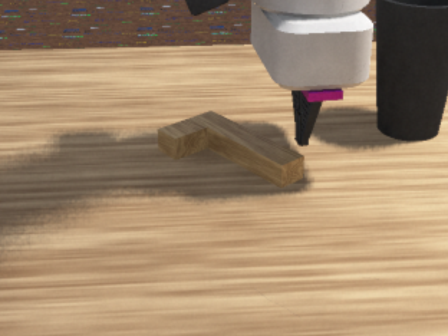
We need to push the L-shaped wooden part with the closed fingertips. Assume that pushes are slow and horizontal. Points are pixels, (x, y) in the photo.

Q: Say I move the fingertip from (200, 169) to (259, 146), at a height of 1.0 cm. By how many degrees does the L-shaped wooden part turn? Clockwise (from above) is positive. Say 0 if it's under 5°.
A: -27
